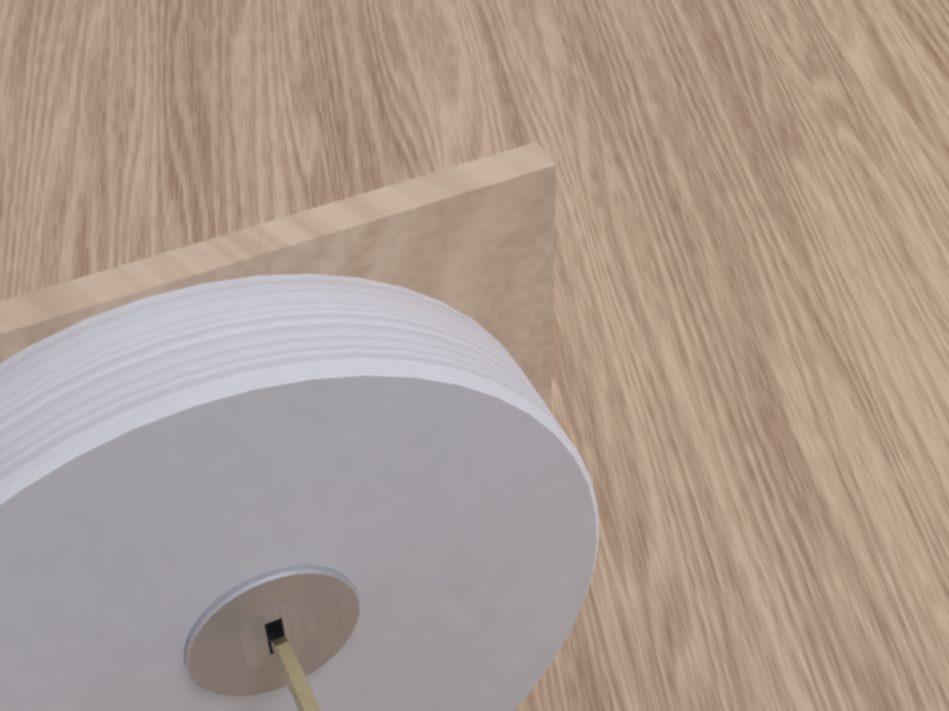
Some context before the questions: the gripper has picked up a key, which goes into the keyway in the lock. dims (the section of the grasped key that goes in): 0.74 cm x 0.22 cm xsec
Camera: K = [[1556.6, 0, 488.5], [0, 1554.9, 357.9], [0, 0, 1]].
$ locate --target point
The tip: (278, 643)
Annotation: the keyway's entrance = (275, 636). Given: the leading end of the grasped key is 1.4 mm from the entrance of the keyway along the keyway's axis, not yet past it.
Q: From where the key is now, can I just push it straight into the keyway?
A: Yes. It's lined up and straight, so guide it straight in.
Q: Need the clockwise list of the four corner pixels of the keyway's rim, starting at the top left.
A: (264, 624), (281, 617), (287, 648), (270, 655)
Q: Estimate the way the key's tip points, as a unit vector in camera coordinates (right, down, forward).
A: [-0.42, -0.63, 0.65]
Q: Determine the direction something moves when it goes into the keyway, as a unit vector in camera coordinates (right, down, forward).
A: [-0.43, -0.63, 0.65]
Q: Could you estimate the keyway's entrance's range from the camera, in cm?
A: 24.4 cm
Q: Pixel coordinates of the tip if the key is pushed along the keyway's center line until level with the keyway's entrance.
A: (275, 636)
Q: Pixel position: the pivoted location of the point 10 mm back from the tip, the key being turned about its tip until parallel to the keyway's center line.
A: (301, 693)
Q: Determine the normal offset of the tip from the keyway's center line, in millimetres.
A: 0.1
